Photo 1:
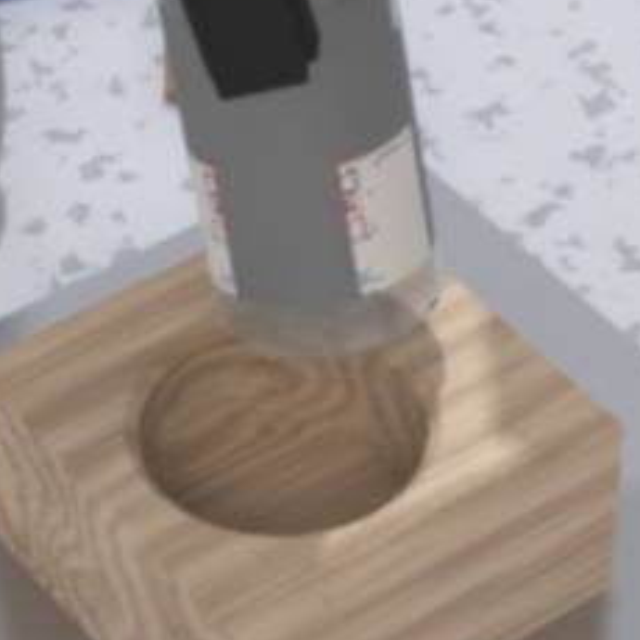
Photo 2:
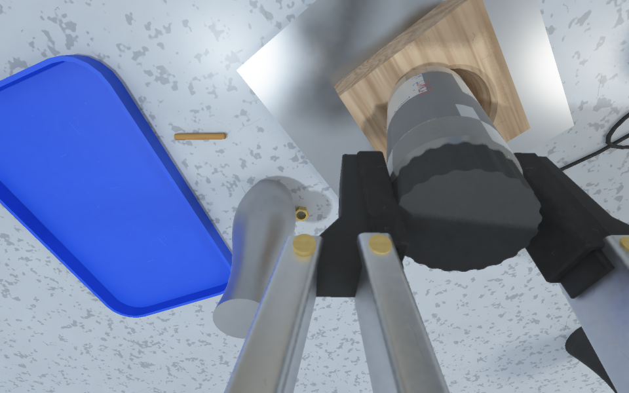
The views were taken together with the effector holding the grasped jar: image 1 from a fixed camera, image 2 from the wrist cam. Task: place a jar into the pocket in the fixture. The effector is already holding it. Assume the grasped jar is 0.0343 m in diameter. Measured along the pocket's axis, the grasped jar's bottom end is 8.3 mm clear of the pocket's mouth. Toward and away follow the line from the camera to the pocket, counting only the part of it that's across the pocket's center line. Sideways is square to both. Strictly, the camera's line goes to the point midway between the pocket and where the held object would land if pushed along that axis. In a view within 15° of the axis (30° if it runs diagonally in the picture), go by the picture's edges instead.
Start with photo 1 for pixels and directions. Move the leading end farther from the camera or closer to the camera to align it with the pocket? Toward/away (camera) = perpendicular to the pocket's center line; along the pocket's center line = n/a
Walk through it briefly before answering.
Photo 1: leading end at (333, 308), pocket at (283, 420)
Photo 2: leading end at (425, 104), pocket at (448, 116)
Let g be the gap along the axis, d the offset away from photo 1's camera, and s the offset to the right in photo 1
s ≈ 7.6 mm
In photo 1 it looks 16.9 mm out along the axis: 0.71 g + 0.7 d - 0.01 s = 16.9
In photo 2 it looks -11.4 mm out along the axis: 0.47 g - 0.79 d - 0.39 s = -11.4
Solving: g = 8.4 mm, d = 15.7 mm
Final answer: Closer

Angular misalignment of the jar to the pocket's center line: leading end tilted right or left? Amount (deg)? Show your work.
Leading end at (333, 308)
30 mm back along its center line: (301, 135)
If it were straight, that would be at (333, 158)
The difference has a component of 31.2 px left
At about 6.81 px/mm, that's 31.2 / 6.81 = 4.6 mm
Its back end leans asin(4.6 / 30) = 9° that way, so its leading end points right
Final answer: 9° right

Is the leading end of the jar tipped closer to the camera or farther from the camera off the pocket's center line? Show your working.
Leading end at (333, 308)
30 mm back along its center line: (301, 135)
If it were straight, that would be at (333, 158)
The difference has a component of 28.6 px farther from the camera
At about 4.38 px/mm, that's 28.6 / 4.38 = 6.5 mm
Its back end leans asin(6.5 / 30) = 13° that way, so its leading end points closer to the camera
Final answer: Closer

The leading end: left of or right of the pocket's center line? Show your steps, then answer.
Leading end at (333, 308), pocket at (283, 420)
Gap along the axis ≈ 8.3 mm
Pushed straight in, it lands at (332, 348)
Its miss has a component of 50.0 px right
Scale that way ≈ 6.59 px/mm
Offset = 50.0 / 6.59 = 7.6 mm
Final answer: Right
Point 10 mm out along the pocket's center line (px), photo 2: (457, 121)
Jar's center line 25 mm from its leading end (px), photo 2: (432, 127)
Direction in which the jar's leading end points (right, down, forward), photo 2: [0.20, -0.60, 0.78]
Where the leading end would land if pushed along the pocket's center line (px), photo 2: (419, 101)
